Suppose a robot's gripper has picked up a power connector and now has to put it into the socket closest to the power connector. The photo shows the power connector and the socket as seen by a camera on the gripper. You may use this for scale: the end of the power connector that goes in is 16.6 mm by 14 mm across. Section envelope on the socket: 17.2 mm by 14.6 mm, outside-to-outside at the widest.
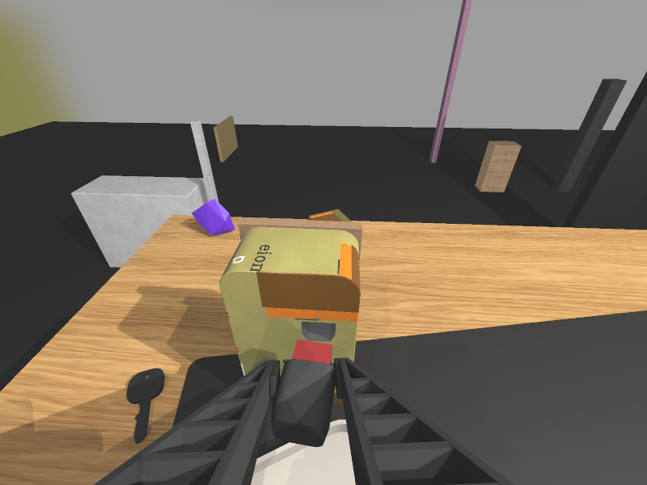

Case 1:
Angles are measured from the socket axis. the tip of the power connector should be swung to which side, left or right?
left
